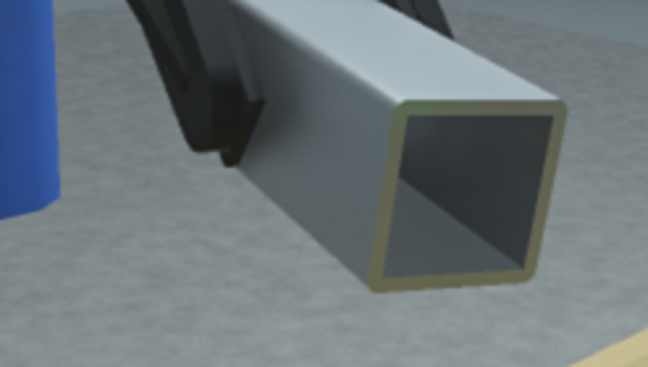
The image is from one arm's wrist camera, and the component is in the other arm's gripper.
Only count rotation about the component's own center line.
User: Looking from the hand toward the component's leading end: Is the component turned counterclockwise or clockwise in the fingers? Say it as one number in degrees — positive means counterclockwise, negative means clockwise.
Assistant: 5
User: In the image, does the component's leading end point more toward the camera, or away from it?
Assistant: Toward
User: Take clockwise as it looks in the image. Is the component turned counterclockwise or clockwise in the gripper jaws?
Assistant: Clockwise
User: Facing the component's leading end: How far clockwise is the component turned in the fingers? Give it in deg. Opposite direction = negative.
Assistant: 5
